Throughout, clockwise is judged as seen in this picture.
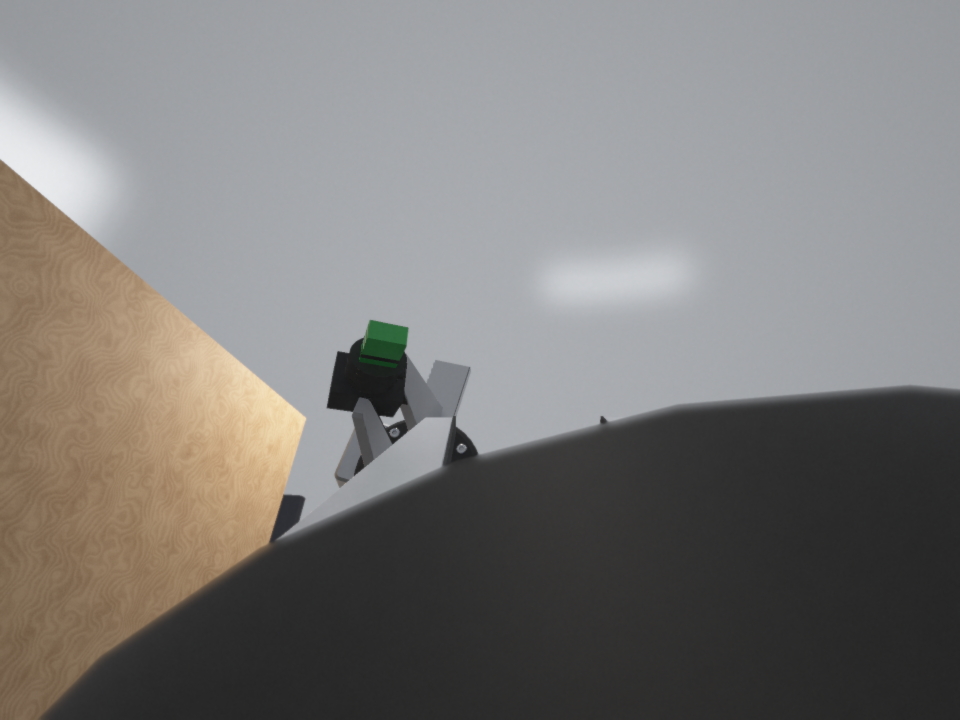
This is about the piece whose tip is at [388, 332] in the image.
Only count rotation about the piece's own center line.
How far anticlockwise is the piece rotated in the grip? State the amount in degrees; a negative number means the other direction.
14
